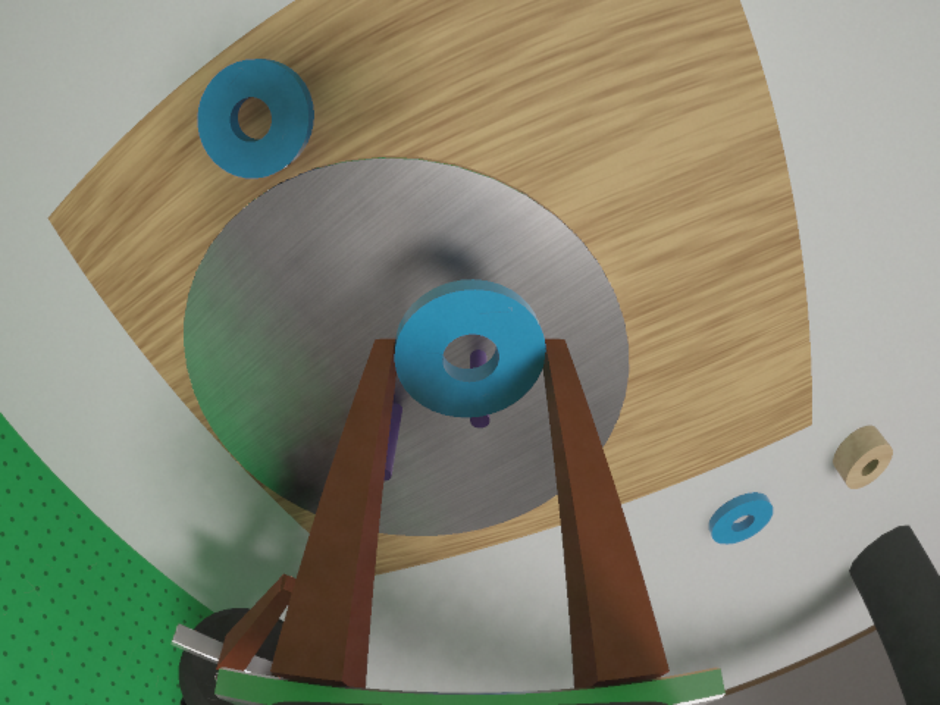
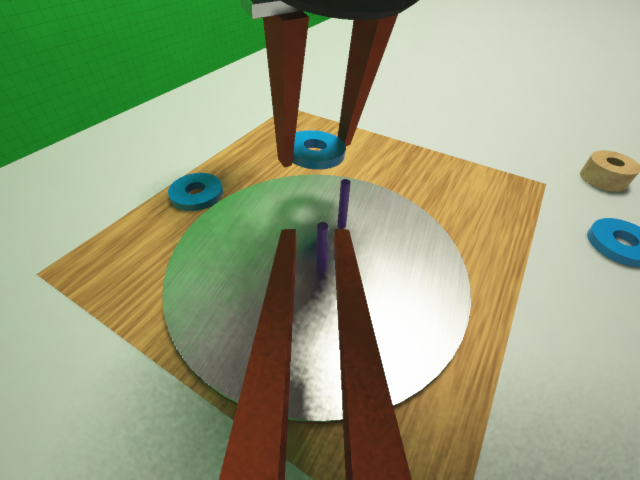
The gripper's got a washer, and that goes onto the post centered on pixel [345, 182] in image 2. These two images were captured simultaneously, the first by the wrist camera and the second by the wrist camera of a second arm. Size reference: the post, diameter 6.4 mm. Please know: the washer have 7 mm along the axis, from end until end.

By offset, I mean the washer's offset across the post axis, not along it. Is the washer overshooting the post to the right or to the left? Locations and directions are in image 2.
left

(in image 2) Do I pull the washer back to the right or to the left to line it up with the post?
right

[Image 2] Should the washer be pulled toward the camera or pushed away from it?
pulled

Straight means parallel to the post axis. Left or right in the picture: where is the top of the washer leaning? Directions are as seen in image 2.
Right

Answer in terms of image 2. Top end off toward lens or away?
away

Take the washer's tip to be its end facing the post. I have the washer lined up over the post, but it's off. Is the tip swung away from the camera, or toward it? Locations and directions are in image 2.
Toward the camera.

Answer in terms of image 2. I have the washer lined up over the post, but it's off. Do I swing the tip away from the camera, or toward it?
Away from the camera.
